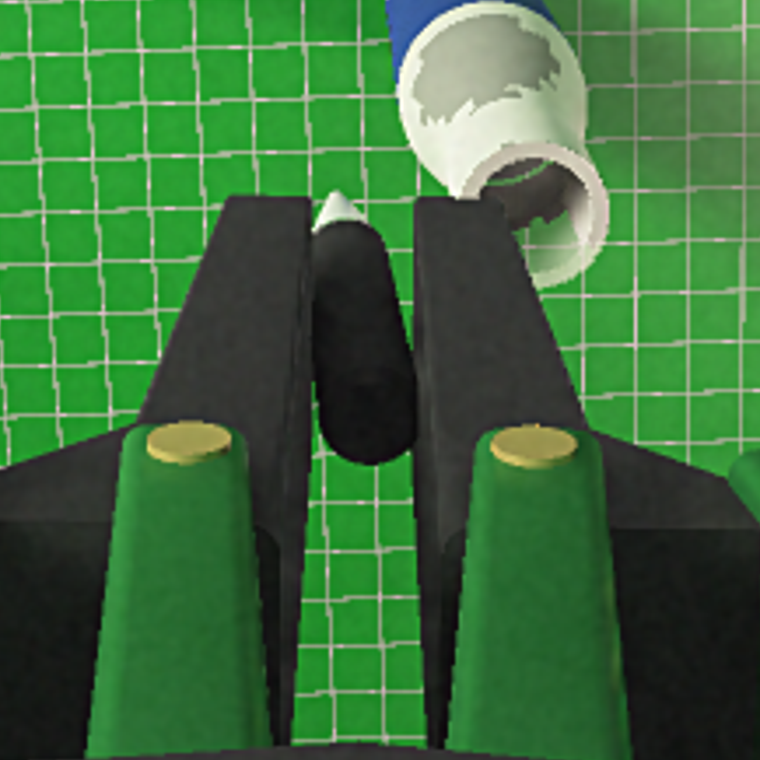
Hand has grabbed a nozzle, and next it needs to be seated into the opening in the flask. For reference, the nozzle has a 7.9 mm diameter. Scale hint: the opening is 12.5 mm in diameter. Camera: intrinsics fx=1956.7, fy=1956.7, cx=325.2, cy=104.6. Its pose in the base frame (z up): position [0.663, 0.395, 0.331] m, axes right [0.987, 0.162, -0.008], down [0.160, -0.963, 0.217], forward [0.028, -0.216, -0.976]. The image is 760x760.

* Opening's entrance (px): (533, 215)
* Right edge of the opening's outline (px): (592, 205)
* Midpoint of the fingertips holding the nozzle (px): (362, 327)
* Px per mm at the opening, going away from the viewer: 9.2
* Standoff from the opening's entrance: 0.2 mm
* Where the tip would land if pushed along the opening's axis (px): (336, 198)
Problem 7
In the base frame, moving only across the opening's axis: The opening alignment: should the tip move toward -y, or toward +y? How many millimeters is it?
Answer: +y, 1.5 mm
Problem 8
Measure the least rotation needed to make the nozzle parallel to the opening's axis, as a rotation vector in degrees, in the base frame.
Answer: [0, -3, 0]
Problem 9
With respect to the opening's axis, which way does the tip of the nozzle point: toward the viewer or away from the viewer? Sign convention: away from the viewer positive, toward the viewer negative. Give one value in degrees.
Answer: -1
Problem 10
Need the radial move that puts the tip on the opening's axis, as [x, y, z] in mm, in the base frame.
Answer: [20.6, 1.5, 0.0]
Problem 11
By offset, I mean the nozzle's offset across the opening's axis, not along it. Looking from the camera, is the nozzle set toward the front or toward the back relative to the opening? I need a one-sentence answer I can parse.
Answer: It is set toward the front.
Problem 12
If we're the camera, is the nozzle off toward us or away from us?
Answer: toward us
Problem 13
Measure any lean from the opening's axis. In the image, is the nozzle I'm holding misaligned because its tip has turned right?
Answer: No
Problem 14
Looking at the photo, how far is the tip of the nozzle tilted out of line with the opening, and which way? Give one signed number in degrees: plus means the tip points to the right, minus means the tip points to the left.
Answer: -2°
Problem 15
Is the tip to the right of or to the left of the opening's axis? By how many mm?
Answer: Left, 19.9 mm
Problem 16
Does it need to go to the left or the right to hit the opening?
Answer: right
